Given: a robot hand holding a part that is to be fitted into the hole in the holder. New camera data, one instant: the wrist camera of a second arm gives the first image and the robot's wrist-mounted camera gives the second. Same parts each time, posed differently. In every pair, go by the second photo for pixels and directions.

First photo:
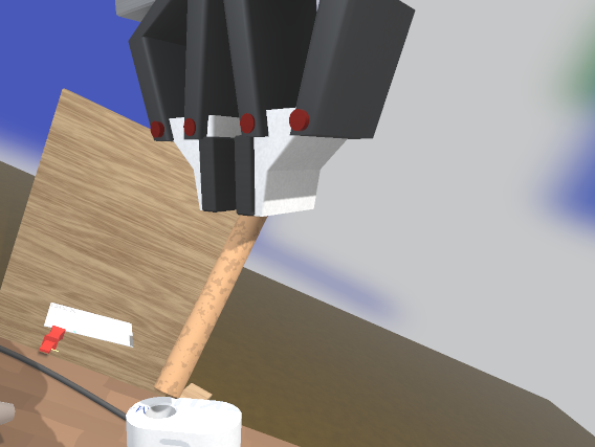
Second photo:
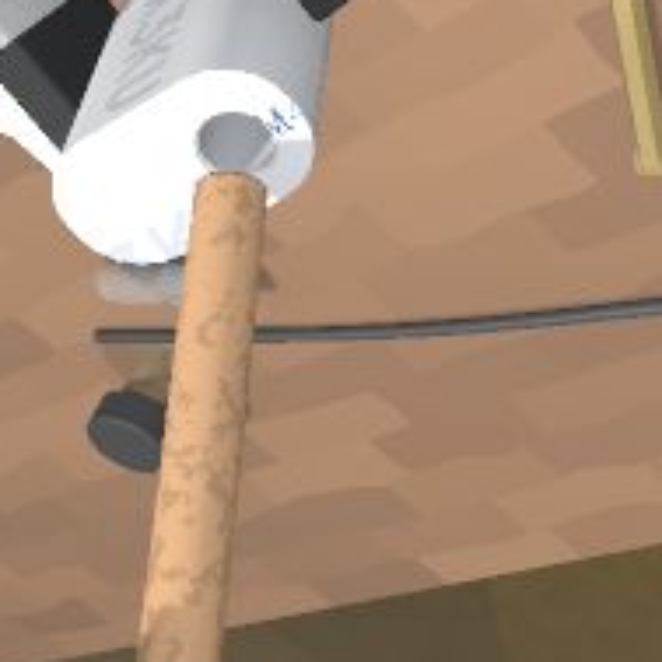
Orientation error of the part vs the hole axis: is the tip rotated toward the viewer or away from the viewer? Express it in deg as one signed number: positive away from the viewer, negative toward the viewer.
-33

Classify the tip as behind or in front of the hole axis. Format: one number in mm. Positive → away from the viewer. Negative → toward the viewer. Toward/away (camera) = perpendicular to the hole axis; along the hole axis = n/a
1.7
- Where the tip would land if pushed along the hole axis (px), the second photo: (236, 160)

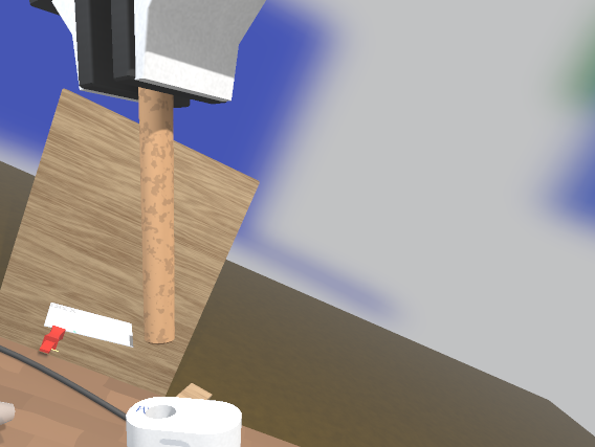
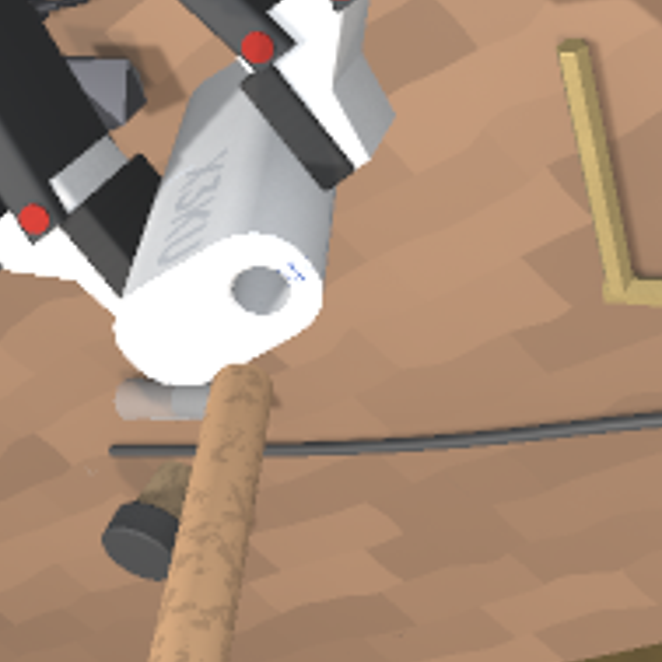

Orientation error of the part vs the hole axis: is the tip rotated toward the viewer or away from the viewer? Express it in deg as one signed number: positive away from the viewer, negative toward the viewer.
0

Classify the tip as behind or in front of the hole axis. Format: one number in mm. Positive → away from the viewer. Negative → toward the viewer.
0.0
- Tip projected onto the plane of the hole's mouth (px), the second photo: (261, 293)

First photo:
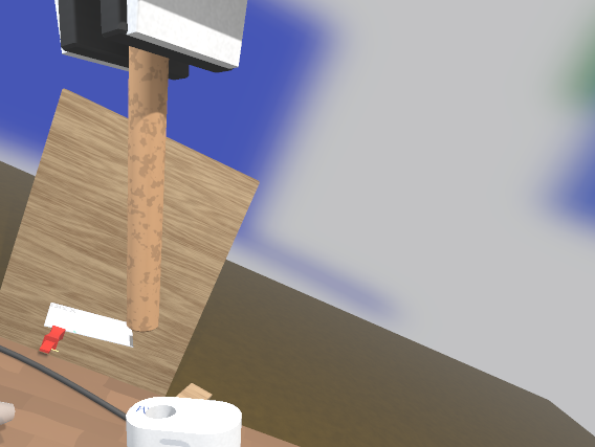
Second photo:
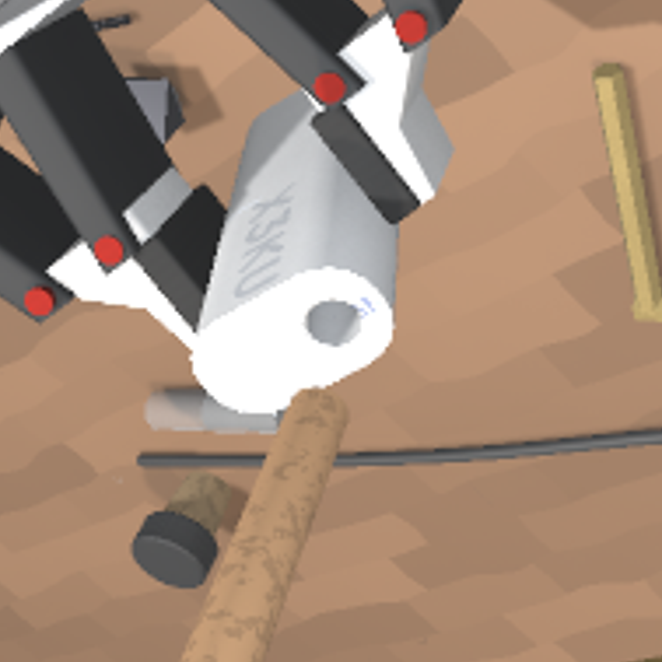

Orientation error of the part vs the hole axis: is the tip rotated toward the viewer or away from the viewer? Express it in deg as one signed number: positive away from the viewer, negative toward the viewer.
2

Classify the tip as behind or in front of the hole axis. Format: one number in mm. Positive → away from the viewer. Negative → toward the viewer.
-5.0
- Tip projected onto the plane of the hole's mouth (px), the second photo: (333, 295)

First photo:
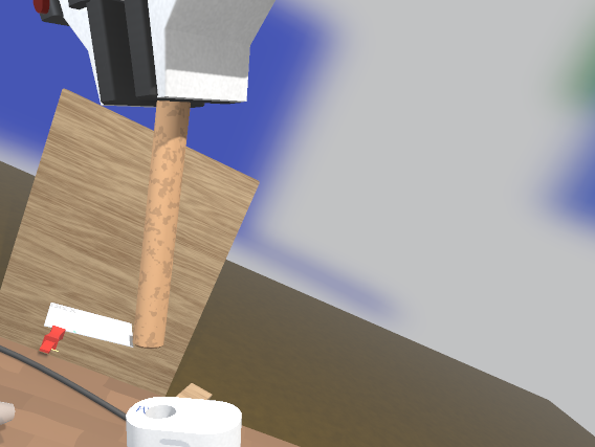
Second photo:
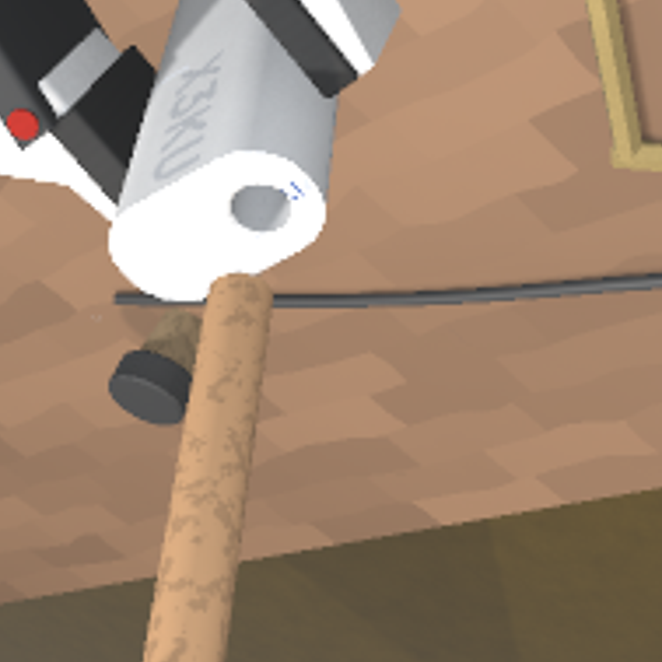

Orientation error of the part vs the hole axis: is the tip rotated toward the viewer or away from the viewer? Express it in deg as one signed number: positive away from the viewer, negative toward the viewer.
-8

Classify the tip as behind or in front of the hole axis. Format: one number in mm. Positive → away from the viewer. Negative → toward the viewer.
-3.5
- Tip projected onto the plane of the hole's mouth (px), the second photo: (259, 189)

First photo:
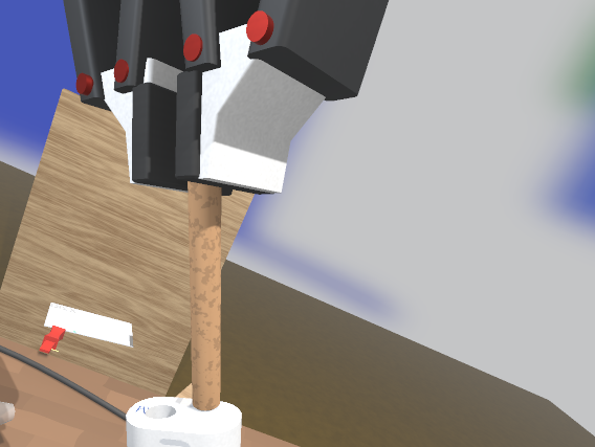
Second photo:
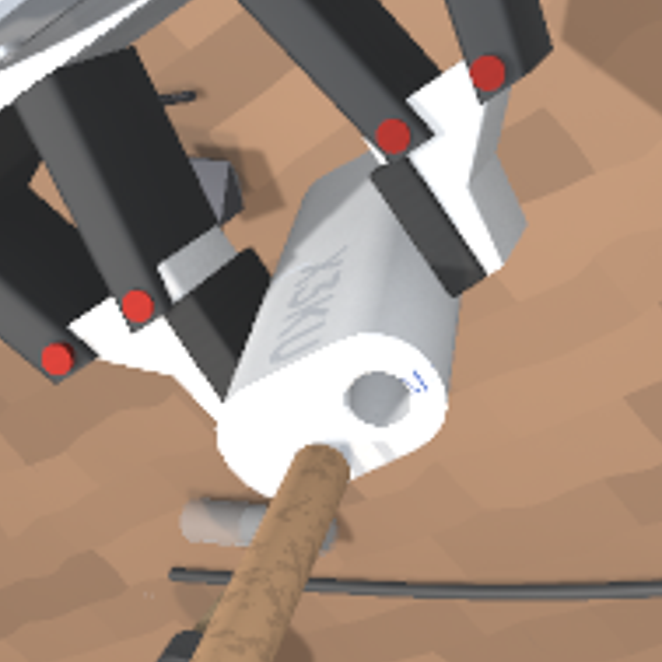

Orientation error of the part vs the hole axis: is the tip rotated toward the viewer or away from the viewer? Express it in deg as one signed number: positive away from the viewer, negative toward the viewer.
5

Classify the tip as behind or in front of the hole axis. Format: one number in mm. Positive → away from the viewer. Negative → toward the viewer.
11.1
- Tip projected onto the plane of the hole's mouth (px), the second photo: (322, 465)
